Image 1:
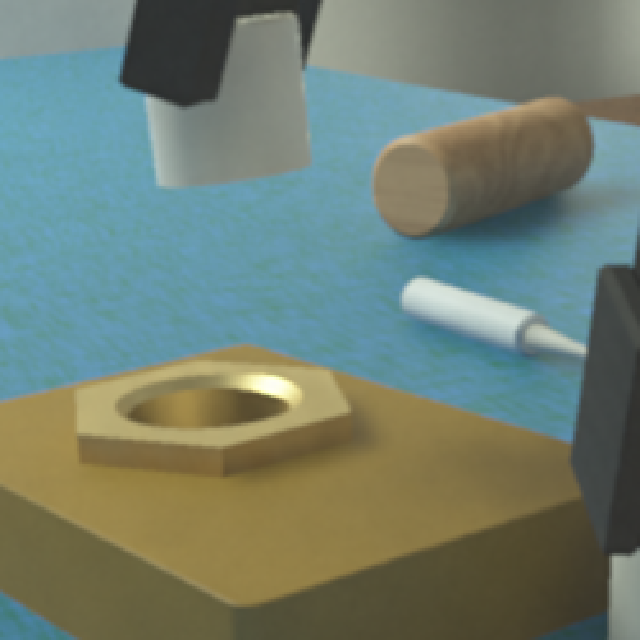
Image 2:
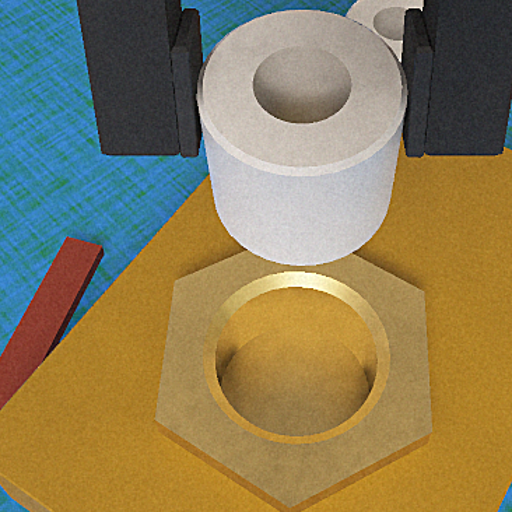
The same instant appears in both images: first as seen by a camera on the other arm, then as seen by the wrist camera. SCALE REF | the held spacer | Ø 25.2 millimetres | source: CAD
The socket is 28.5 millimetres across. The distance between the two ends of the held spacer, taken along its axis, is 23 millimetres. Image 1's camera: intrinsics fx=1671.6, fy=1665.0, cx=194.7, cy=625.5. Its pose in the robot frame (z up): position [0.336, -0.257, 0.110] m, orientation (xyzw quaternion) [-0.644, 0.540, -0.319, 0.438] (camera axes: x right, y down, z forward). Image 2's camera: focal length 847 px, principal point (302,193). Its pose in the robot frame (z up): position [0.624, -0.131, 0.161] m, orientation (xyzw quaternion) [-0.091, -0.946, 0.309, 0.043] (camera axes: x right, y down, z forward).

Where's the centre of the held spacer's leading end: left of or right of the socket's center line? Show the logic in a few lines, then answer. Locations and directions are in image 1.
Lower end at (234,173), socket at (208,400)
Gap along the axis ≈ 38.6 mm
Pushed straight in, it lands at (246,402)
Its miss has a component of 38.1 px right
Scale that way ≈ 5.81 px/mm
Offset = 38.1 / 5.81 = 6.6 mm
Final answer: right
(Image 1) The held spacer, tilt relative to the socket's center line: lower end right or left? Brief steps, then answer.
Lower end at (234,173)
10 mm back along its center line: (227,109)
If it were straight, that would be at (231,109)
The difference has a component of 4.5 px left
At about 6.27 px/mm, that's 4.5 / 6.27 = 0.7 mm
Its upper end leans asin(0.7 / 10) = 4° that way, so its lower end points right
Final answer: right
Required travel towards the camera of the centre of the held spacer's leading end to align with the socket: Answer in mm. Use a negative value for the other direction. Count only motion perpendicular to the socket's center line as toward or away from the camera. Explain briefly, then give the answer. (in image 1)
Image 1: lower end at (234,173), socket at (208,400)
Image 2: lower end at (302,186), socket at (296,352)
Let g be the gap along the axis, d the offset away from image 1's camera, and s the offset to the right in image 1
s ≈ 6.6 mm
In image 1 it looks 36.2 mm out along the axis: 0.96 g + 0.29 d = 36.2
In image 2 it looks -0.2 mm across the axis (right is positive): -0.9 d - 0.44 s = -0.2
Solving: g = 38.6 mm, d = -3.0 mm
Final answer: -3.0
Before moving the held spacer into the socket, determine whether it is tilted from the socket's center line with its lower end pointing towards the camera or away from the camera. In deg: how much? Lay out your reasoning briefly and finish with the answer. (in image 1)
If it were straight, the held spacer would be seen about 81° from end-on
It's seen about 84° from end-on
Its upper end leans 84 - 81 = 3° away from the camera, so its lower end points towards the camera
Final answer: towards, 3 deg
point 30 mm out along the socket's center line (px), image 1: (197,226)
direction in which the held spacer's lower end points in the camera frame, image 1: [0.13, 0.93, 0.36]
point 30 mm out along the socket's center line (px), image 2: (300,261)
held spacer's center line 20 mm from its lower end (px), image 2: (302,99)
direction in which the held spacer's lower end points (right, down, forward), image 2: [0.00, 0.52, 0.85]
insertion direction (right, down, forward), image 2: [-0.02, 0.59, 0.80]
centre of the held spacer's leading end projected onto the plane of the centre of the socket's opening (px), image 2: (296,315)
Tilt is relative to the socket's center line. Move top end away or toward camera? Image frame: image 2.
away
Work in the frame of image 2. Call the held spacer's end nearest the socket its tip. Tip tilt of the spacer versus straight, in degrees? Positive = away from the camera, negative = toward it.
+5°
